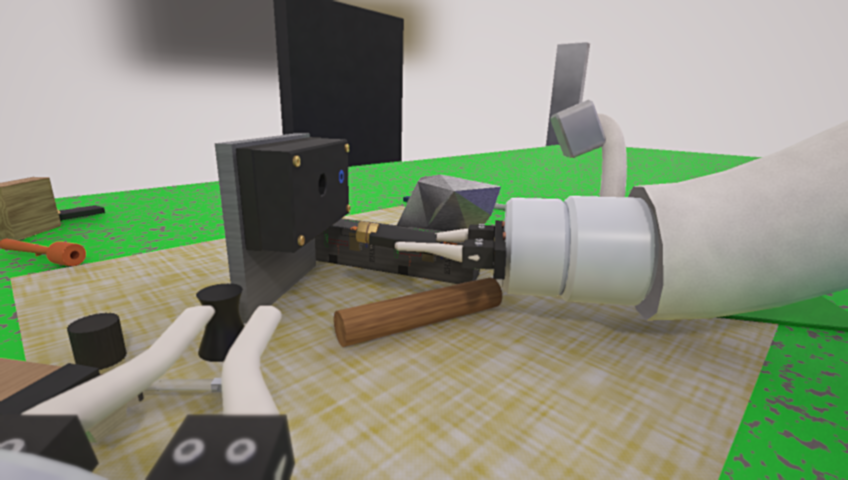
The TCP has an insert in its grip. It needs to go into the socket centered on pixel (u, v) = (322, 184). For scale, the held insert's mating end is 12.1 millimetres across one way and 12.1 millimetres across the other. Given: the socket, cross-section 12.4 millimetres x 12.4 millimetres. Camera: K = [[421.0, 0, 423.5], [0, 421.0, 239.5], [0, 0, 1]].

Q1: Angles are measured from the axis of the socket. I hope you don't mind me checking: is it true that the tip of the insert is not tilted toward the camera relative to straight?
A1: No

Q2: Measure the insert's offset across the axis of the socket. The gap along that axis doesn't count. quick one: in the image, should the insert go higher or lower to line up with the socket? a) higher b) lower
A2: a

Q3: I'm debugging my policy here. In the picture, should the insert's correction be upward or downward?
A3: Upward

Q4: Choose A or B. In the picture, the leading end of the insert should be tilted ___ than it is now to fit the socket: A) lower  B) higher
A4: A

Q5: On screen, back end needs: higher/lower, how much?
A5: Higher, 6°

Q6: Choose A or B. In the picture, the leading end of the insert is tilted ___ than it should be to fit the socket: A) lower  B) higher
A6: B

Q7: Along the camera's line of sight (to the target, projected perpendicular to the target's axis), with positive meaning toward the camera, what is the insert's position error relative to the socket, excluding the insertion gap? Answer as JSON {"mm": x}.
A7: {"mm": -7.0}
